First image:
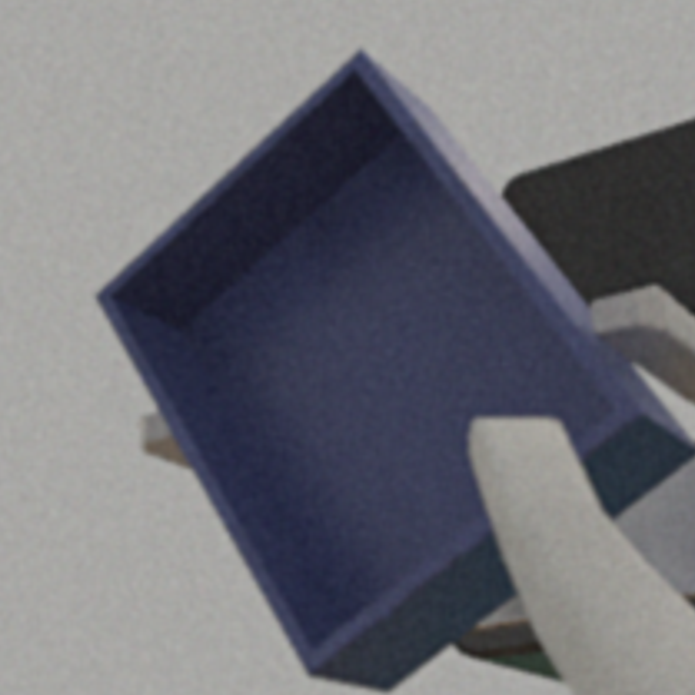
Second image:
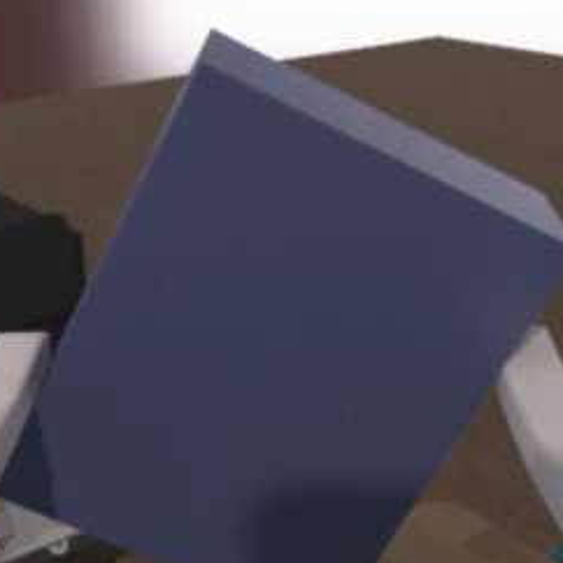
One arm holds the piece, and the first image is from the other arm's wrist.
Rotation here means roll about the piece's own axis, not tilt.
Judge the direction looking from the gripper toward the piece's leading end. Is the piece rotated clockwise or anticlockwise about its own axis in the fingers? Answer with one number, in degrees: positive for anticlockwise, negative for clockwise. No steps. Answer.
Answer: -28.0
